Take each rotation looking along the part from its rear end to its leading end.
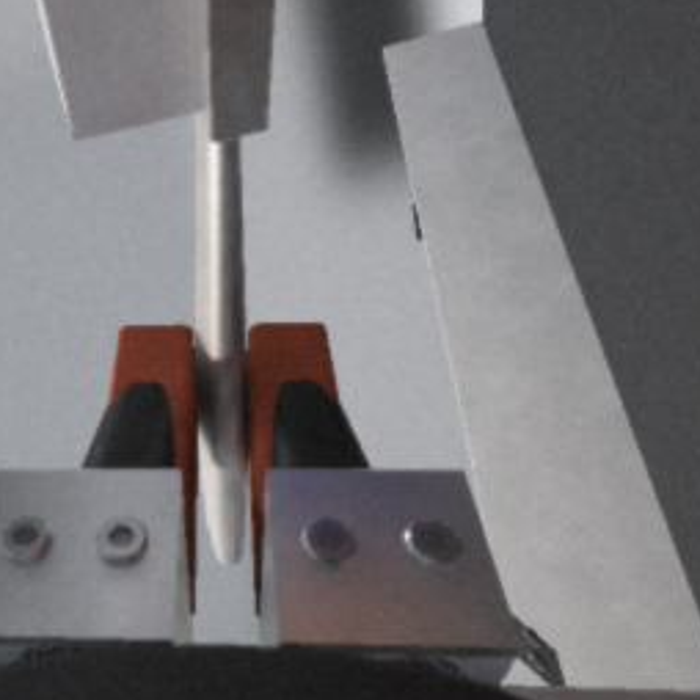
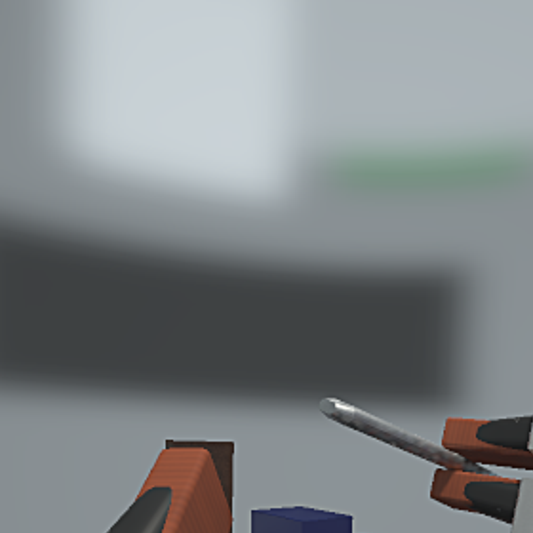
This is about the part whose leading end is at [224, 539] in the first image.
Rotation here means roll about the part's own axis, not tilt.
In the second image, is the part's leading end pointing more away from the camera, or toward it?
Toward
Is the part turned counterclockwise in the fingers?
Yes
